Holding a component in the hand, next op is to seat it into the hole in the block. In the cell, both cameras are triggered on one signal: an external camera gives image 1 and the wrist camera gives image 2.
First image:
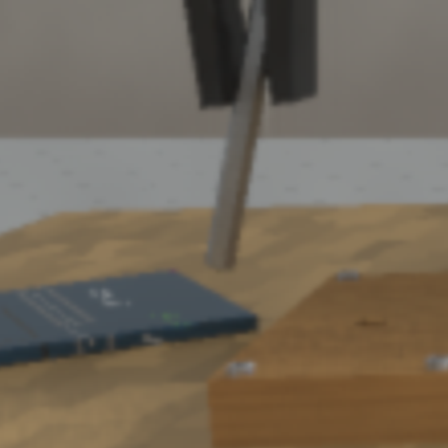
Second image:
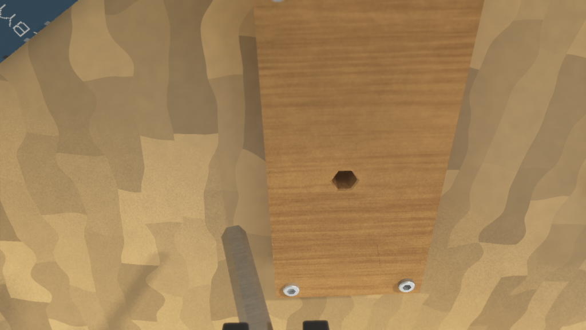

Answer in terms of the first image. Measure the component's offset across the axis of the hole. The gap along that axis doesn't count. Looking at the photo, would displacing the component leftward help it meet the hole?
No

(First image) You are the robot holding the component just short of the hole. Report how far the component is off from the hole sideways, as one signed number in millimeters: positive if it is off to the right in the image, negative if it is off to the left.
-31.5 mm

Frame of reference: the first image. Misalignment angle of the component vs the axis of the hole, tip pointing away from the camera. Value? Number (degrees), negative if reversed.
3

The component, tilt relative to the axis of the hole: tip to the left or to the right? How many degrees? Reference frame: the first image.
14° left
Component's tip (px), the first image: (219, 267)
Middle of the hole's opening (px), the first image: (371, 322)
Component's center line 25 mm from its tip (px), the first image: (239, 154)
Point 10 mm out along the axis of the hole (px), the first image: (368, 276)
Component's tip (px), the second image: (233, 233)
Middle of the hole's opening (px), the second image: (344, 180)
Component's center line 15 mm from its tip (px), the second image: (243, 275)
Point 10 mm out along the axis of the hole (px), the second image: (349, 203)
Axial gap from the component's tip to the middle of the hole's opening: 14.1 mm
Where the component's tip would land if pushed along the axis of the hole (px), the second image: (237, 199)
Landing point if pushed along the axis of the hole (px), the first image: (224, 332)
